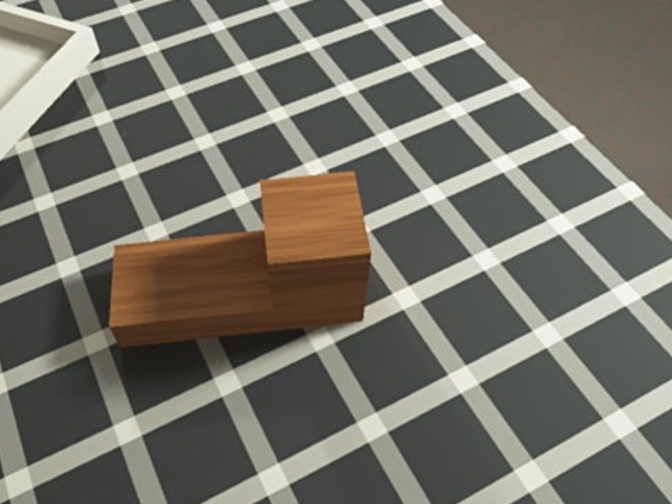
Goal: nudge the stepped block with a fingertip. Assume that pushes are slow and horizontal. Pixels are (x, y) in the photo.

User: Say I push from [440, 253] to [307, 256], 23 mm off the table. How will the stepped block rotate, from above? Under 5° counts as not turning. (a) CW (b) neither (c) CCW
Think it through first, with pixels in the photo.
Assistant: In the photo, it goes mostly left.
The center of mass is at [267, 266]. Projected to the push's height, it's at [266, 257].
The push's line passes through the center of mass.
Pushing left, through the center of mass, slides it with almost no turn.
Answer: b
